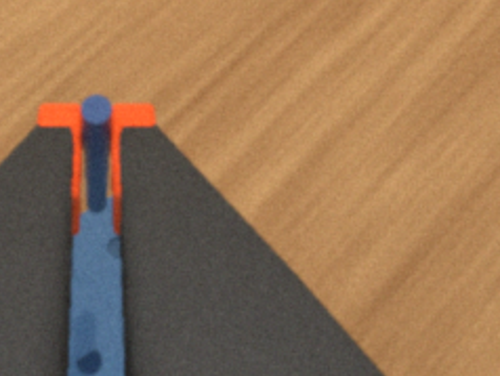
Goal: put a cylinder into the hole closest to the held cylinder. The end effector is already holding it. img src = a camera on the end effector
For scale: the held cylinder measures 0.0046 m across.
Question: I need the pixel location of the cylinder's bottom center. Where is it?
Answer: [96, 202]

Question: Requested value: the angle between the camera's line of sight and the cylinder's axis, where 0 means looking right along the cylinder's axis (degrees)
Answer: 14 deg

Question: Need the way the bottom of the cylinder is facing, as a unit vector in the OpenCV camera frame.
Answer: [0.00, 0.40, 0.92]

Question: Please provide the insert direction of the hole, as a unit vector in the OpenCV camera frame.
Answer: [0.14, 0.52, 0.84]

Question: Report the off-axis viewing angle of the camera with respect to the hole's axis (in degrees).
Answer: 20 deg

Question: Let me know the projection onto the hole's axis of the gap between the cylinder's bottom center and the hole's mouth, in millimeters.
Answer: 24 mm

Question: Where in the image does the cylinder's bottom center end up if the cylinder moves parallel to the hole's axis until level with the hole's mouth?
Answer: [110, 240]

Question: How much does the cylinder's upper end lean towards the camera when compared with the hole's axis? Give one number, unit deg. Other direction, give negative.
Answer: 10

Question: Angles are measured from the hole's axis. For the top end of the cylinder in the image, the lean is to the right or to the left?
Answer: right

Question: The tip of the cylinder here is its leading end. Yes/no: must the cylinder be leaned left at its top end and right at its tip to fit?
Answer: yes

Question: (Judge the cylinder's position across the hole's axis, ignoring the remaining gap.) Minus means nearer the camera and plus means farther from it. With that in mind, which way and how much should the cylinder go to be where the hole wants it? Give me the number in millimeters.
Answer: -2 mm

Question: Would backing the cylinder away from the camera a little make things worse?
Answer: Yes

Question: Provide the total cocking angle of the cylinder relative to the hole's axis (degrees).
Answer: 12 deg
